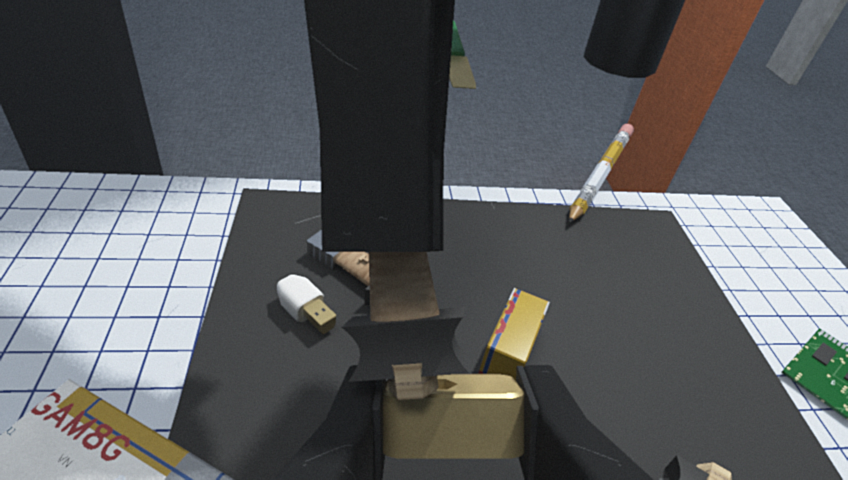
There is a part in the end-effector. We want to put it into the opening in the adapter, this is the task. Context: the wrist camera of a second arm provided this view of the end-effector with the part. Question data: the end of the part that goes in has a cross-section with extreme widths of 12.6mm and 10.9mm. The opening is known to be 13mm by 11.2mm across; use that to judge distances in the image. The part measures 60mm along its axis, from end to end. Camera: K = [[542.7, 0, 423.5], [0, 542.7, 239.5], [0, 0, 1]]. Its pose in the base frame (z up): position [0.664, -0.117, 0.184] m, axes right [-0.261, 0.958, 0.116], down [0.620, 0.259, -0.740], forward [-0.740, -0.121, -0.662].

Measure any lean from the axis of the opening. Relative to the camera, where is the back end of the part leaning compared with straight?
Toward the camera

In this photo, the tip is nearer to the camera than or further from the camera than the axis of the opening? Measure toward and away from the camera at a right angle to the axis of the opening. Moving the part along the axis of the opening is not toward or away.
nearer

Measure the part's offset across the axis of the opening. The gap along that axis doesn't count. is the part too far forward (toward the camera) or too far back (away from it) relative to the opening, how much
too far forward, 11.1 mm

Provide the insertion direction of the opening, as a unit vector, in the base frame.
[0.63, 0.26, -0.73]

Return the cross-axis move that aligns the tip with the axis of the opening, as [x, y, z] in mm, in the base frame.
[-9.5, 3.8, -6.8]
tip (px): [413, 391]
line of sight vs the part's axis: 69.6°
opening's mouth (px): [434, 384]
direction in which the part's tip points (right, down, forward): [0.12, 0.99, 0.09]
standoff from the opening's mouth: 1.1 mm

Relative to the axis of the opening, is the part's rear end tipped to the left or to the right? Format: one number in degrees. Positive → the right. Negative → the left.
-6.6

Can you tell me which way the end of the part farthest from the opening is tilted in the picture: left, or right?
Left

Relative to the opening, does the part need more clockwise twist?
No.

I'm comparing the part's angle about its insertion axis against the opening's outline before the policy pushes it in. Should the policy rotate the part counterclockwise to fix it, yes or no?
Yes.
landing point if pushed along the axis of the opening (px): [413, 395]
